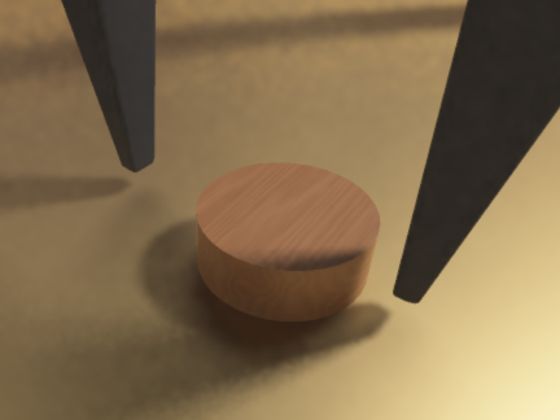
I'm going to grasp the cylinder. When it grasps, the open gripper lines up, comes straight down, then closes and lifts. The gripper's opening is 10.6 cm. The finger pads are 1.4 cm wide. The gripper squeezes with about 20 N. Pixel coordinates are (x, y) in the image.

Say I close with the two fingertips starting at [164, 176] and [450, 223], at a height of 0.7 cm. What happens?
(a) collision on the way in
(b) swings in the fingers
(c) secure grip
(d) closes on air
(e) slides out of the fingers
e
